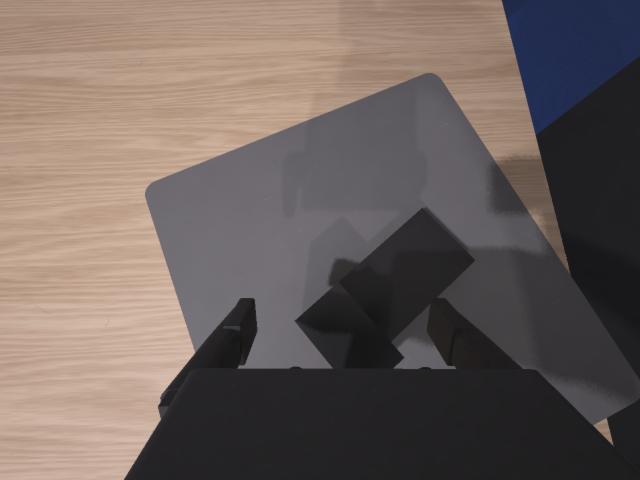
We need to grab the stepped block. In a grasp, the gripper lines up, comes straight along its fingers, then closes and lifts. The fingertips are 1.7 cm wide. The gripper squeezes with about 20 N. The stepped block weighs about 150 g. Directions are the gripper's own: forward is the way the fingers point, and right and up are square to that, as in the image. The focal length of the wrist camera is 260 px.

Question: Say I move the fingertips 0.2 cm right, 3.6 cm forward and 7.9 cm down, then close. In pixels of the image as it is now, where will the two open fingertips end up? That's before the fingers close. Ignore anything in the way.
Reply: (278, 381) and (398, 381)

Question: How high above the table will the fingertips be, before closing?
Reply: 0.7 cm

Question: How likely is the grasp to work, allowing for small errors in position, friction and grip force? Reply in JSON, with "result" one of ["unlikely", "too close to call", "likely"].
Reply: {"result": "unlikely"}

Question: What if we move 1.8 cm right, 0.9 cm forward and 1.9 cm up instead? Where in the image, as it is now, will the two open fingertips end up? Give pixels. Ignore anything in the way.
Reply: (293, 273) and (462, 273)

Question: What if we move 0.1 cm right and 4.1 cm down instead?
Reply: (264, 380) and (420, 380)

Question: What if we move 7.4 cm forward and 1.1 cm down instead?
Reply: (280, 272) and (389, 272)

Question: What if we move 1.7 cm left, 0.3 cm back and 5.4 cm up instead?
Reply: (205, 210) and (405, 210)
